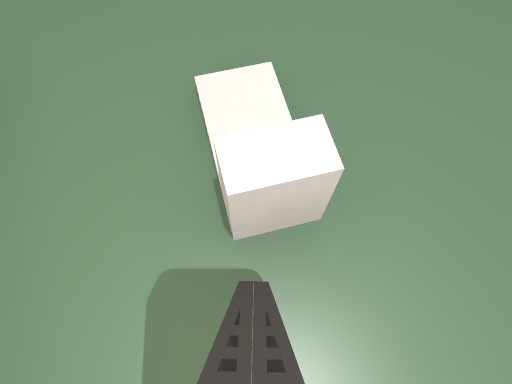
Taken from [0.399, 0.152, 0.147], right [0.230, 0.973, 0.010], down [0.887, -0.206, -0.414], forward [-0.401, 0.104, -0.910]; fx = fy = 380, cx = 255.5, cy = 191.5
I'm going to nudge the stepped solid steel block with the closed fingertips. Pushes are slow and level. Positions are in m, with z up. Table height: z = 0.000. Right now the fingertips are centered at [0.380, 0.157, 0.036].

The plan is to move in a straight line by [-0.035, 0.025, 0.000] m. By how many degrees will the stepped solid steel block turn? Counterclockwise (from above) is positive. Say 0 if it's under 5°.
10

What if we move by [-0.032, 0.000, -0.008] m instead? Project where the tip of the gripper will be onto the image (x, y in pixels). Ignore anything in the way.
[232, 201]

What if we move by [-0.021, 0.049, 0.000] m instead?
[386, 191]

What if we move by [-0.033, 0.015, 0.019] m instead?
[277, 149]

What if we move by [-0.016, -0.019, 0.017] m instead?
[168, 234]
